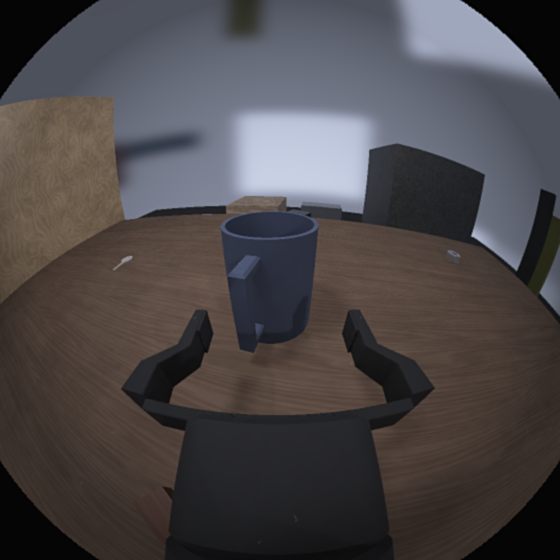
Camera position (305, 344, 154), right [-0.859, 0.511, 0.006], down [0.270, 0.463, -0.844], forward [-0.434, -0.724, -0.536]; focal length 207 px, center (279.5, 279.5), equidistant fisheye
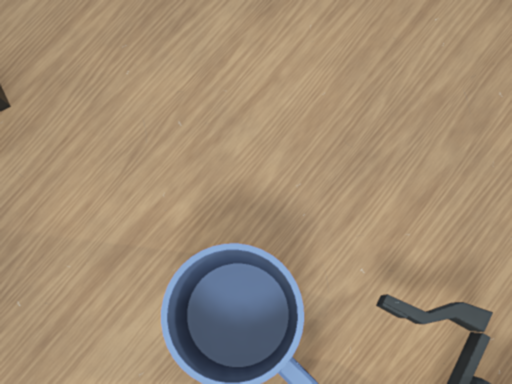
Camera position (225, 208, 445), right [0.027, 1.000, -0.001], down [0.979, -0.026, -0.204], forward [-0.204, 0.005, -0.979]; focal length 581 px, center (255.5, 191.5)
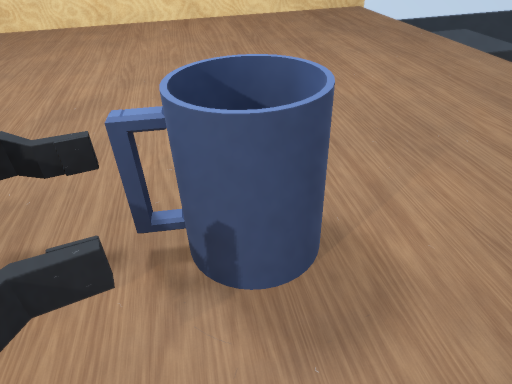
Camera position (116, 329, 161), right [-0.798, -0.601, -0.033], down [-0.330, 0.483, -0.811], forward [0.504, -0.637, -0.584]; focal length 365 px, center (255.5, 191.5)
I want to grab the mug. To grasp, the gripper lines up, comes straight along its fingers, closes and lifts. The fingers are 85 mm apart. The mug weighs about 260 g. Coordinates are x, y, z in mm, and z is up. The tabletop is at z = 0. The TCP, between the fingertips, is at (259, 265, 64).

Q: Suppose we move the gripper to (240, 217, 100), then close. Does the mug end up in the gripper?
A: No

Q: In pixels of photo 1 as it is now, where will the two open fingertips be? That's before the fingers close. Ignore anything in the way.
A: (211, 238) and (324, 237)

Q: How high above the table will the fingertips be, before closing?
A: 100 mm

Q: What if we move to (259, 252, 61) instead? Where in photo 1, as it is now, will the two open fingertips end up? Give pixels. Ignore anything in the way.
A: (206, 313) and (330, 314)

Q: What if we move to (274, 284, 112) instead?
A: (168, 277) and (371, 277)

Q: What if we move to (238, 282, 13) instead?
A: (256, 372) and (362, 367)

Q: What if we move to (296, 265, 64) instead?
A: (156, 339) and (296, 347)

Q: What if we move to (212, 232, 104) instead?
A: (251, 231) and (363, 234)

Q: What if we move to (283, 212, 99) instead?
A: (156, 251) and (269, 247)

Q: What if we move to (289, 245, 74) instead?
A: (159, 305) and (287, 308)

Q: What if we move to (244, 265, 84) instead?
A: (227, 290) and (366, 290)
